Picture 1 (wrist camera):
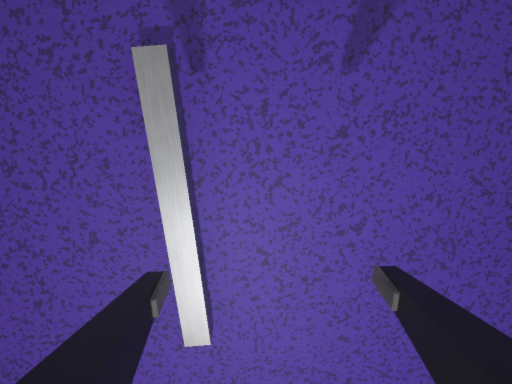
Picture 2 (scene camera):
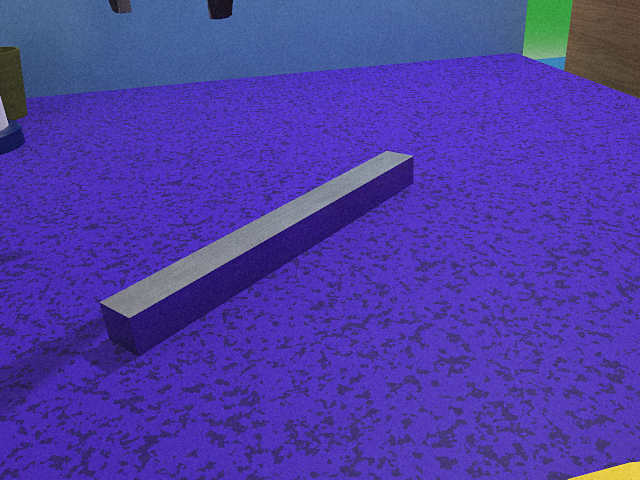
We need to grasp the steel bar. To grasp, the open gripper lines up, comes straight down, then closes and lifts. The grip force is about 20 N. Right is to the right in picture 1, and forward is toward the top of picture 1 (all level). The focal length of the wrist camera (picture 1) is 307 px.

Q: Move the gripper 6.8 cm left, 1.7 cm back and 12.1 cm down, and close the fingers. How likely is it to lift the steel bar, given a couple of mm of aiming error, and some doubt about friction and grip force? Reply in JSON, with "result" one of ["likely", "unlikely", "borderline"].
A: {"result": "borderline"}

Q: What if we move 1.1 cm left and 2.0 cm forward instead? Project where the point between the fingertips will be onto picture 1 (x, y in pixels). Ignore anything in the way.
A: (247, 234)

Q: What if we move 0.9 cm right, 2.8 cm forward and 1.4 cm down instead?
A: (289, 206)
